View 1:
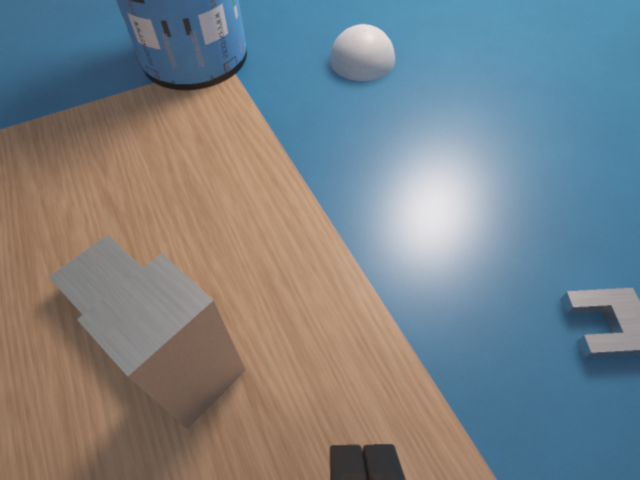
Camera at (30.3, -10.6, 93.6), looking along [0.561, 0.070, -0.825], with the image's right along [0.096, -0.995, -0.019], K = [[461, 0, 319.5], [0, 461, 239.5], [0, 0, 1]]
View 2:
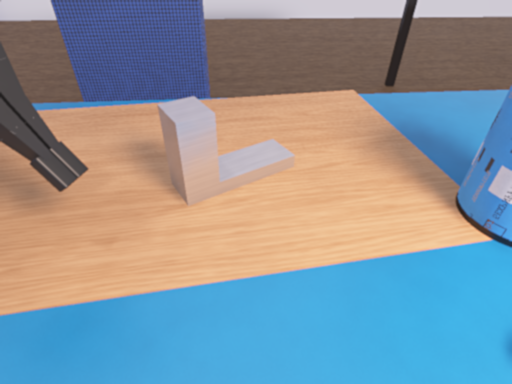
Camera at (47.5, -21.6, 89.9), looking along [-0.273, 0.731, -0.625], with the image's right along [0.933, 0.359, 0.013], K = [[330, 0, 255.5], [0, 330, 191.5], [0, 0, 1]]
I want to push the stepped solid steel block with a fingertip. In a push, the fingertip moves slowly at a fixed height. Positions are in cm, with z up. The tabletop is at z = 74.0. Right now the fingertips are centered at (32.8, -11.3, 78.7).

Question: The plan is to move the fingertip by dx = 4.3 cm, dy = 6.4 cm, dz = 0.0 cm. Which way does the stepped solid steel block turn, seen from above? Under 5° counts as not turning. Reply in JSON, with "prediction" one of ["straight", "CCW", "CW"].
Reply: {"prediction": "CCW"}
